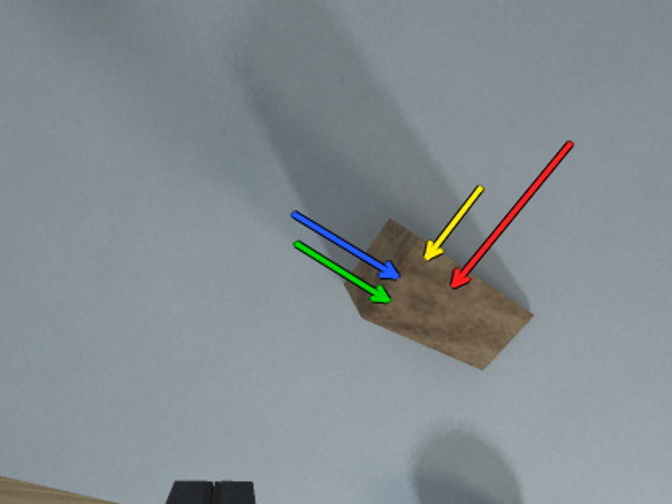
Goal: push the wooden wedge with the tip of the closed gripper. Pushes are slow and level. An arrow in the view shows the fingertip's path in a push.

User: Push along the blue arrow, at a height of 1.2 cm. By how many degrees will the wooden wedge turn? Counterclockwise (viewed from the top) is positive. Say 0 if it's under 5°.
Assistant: 0
